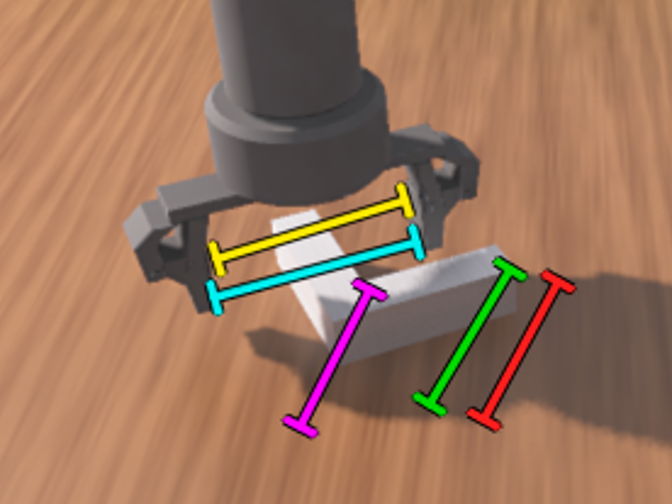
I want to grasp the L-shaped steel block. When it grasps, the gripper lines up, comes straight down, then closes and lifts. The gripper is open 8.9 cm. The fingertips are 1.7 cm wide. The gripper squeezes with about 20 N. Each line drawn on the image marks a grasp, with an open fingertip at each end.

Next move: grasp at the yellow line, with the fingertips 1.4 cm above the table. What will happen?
It swings in the fingers, since they grip too far from its center of mass.
